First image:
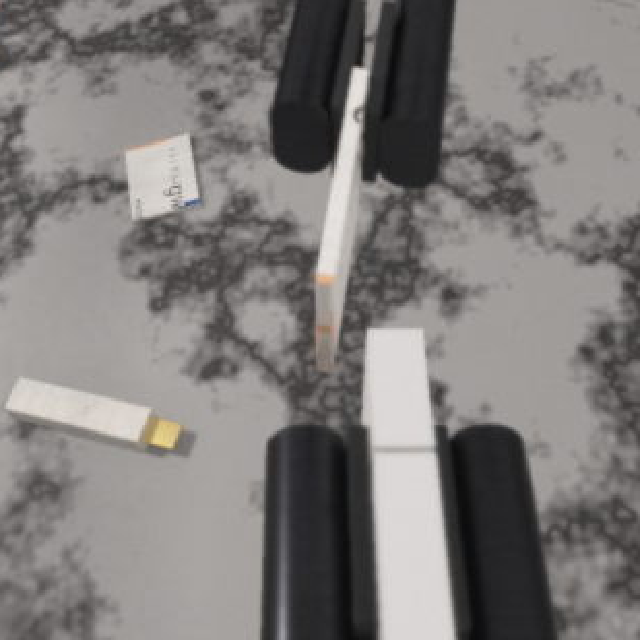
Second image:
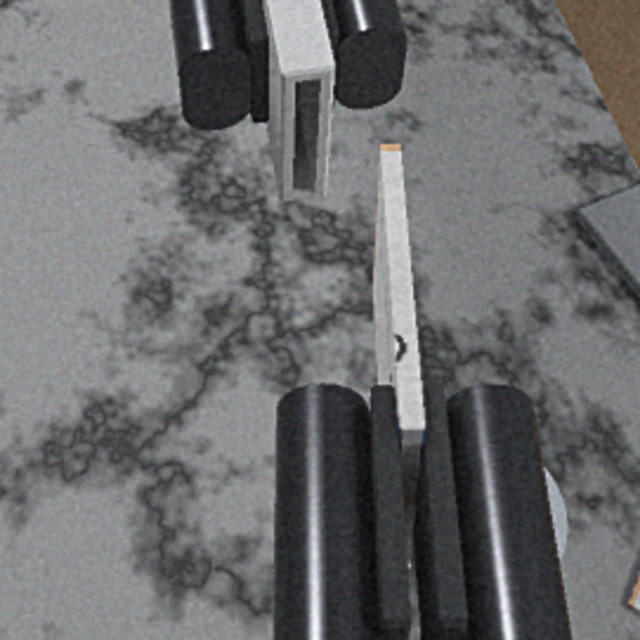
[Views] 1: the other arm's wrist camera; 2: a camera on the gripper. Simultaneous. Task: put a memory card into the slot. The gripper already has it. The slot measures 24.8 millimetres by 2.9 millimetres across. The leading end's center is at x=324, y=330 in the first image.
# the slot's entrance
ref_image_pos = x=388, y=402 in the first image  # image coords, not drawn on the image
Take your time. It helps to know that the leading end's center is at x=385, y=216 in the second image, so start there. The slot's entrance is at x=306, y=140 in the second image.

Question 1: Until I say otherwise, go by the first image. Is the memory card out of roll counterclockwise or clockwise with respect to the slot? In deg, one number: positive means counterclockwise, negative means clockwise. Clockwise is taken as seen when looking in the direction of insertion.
0.0
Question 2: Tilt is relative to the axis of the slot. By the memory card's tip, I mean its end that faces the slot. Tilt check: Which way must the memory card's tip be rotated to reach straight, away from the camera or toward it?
The tip must be rotated 10.5° toward the camera.
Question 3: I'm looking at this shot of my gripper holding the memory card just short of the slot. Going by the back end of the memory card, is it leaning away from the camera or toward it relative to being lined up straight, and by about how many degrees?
Toward the camera, 10.5°
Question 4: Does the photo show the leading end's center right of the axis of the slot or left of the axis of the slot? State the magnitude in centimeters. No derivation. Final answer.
0.73 cm left
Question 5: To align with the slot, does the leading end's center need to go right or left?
right
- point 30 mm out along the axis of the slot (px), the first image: x=375, y=206
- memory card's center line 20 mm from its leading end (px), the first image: x=347, y=192
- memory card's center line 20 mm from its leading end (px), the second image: x=397, y=381
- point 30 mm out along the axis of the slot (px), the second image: x=358, y=401
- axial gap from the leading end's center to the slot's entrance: 1.05 cm
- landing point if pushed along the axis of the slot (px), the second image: x=366, y=135
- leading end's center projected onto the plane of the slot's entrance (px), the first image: x=325, y=407
